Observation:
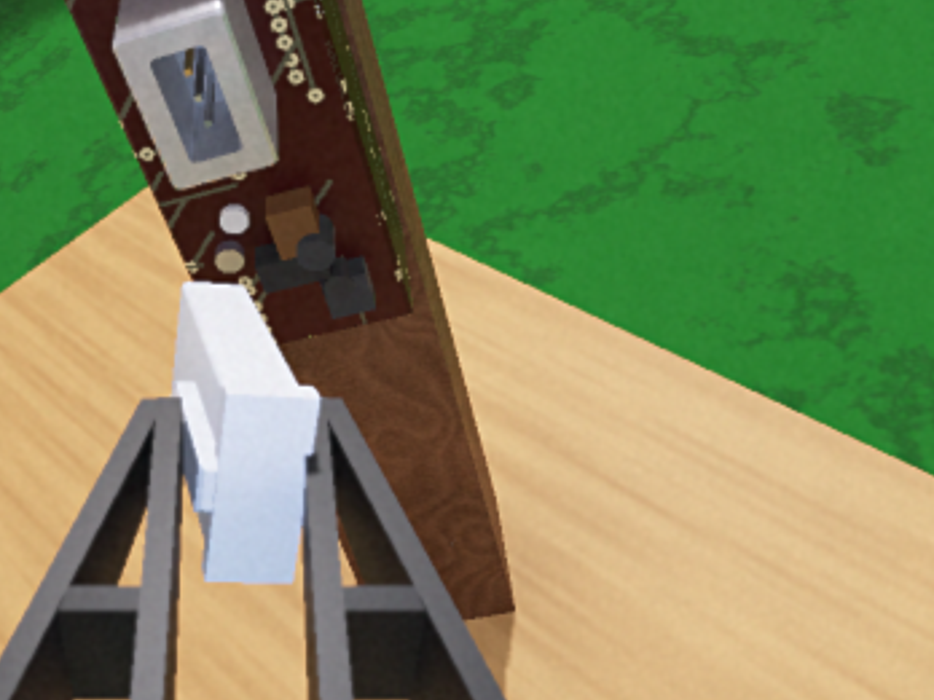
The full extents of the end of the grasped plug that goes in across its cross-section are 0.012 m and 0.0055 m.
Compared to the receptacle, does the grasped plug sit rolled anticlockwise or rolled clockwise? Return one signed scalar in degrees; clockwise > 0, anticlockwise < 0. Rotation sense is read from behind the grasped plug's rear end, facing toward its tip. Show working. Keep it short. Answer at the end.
Across its tip, its midline runs from (175, 348) to (238, 352)
Matched to the receptacle, that would run from (177, 362) to (236, 338)
So it's rolled about 26° clockwise
So: 26
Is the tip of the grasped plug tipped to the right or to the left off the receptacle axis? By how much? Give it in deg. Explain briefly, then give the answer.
Tip at (206, 350)
20 mm back along its center line: (242, 444)
If it were straight, that would be at (197, 530)
The difference has a component of 38.1 px to the right
At about 13.78 px/mm, that's 38.1 / 13.78 = 2.8 mm
Its rear end leans asin(2.8 / 20) = 8° that way, so its tip points to the left
So: 8 deg left
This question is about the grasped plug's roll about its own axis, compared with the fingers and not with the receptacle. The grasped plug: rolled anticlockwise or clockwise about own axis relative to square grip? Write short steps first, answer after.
Across its tip, its midline runs from (175, 348) to (238, 352)
Square in the fingers, that would run from (175, 351) to (238, 348)
So it's rolled about 7° clockwise
So: Clockwise
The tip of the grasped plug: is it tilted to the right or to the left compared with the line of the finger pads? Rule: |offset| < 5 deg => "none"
Left
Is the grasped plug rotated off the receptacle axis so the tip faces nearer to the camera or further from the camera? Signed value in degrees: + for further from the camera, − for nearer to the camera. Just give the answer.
23
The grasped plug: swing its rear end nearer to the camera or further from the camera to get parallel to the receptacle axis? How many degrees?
23 deg further
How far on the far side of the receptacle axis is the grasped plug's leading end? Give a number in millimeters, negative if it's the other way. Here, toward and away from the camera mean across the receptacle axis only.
5.8
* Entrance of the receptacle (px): (197, 106)
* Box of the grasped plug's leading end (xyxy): [168, 280, 246, 416]
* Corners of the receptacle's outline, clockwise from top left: (147, 60), (204, 43), (244, 149), (191, 164)
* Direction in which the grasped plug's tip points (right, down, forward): [-0.15, -0.39, 0.91]
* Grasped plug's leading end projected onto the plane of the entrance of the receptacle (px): (217, 157)
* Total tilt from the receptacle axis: 24 deg
